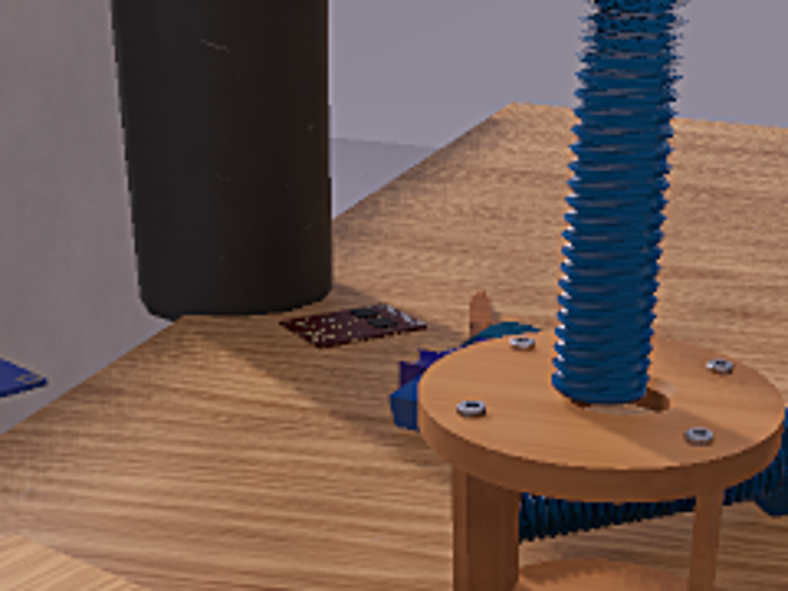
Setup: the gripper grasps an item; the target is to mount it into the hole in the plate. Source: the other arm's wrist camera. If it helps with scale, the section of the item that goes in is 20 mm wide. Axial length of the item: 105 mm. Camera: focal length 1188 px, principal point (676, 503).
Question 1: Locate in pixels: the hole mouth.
(621, 392)
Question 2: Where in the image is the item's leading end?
(599, 389)
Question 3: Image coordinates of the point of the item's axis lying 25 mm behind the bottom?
(610, 267)
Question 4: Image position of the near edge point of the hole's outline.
(620, 411)
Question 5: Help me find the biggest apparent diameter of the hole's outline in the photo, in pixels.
101
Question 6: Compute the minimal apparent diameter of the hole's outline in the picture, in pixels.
37
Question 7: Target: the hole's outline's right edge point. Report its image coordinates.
(671, 395)
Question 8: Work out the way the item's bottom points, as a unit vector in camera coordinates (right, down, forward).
[-0.11, 0.91, 0.41]
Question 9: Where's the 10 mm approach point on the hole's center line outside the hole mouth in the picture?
(623, 345)
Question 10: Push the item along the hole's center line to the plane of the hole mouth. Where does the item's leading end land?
(599, 397)
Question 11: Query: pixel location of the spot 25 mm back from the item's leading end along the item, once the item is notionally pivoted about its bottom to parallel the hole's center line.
(605, 268)
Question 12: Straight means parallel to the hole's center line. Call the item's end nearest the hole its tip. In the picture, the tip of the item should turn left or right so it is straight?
right
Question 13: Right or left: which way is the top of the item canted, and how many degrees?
Right, 2 degrees
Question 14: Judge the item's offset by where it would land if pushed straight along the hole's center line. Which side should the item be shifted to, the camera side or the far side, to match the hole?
The far side, 3.8 mm.
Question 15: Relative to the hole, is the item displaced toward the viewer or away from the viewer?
Toward the viewer
